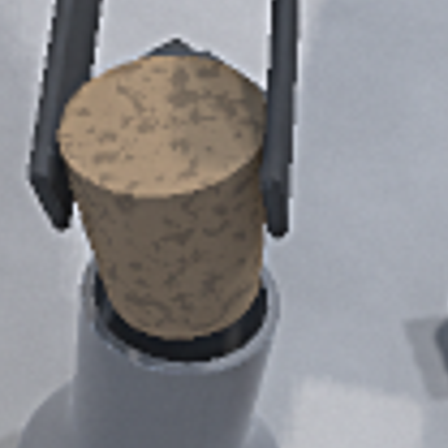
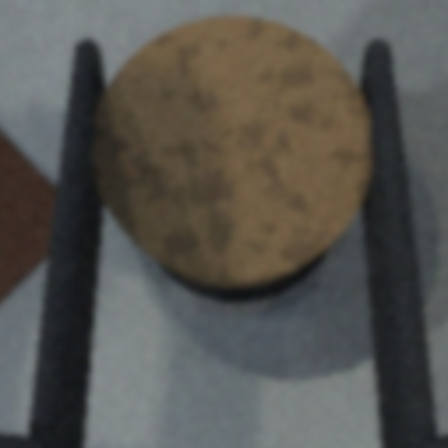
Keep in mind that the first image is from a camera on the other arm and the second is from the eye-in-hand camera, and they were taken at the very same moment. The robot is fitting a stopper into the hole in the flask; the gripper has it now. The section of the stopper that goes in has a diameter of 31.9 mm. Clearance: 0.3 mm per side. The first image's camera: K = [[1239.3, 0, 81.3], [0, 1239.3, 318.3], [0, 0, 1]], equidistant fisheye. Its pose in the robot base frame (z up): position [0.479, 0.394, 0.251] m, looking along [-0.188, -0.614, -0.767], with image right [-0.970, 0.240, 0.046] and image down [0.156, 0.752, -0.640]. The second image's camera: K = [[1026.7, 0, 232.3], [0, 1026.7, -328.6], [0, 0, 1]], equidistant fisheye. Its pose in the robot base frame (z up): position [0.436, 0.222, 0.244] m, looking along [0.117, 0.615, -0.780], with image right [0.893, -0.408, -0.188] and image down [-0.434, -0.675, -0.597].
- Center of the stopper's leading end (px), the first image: x=183, y=277
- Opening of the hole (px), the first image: x=181, y=293
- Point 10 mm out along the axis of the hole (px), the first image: x=187, y=256
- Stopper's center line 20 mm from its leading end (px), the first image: x=173, y=200
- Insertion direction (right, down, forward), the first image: [-0.05, 0.64, 0.77]
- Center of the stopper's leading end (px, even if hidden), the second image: x=232, y=198
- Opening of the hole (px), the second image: x=238, y=204
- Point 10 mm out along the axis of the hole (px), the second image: x=225, y=195
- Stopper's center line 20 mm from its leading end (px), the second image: x=232, y=173
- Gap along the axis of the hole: 4.6 mm
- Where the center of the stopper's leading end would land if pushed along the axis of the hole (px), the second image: x=238, y=202
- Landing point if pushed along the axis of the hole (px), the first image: x=180, y=294
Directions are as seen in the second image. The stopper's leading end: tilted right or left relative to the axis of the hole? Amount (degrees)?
11 degrees left
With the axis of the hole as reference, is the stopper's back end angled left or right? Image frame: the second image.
Right
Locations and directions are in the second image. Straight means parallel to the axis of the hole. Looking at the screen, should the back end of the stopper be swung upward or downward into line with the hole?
downward
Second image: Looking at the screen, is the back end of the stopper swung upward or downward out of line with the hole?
upward
